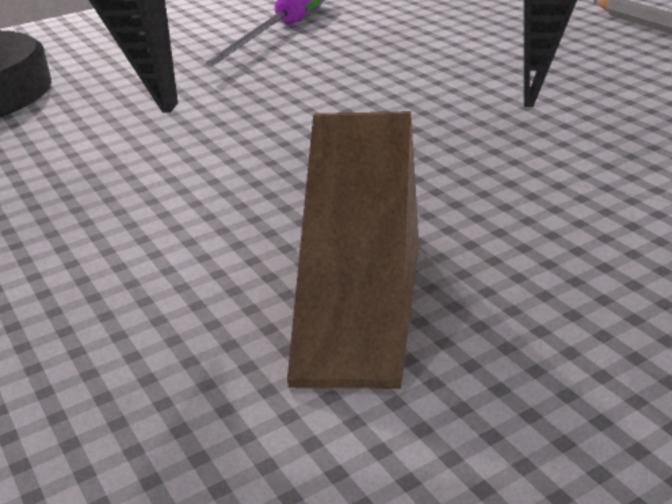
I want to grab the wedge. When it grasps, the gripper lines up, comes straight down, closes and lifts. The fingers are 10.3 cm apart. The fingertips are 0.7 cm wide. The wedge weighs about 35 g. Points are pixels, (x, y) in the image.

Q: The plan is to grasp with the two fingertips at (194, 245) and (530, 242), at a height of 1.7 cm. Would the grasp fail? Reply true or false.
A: false
